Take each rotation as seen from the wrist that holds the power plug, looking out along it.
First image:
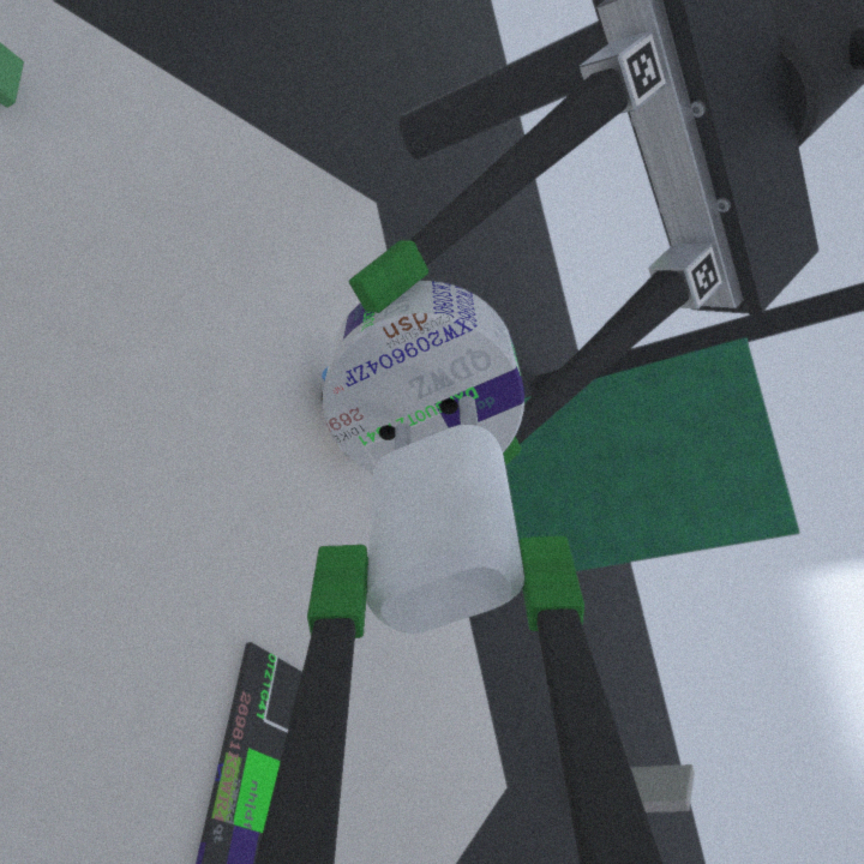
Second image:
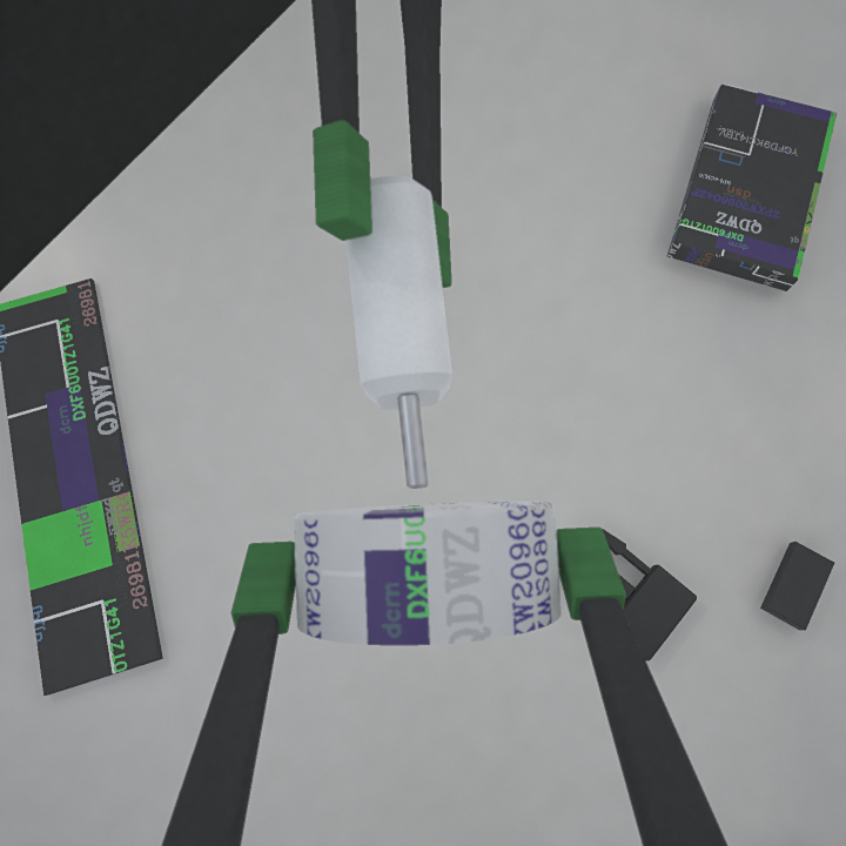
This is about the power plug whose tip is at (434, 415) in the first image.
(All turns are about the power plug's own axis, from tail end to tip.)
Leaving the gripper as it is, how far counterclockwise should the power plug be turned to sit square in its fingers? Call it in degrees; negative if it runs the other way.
-24
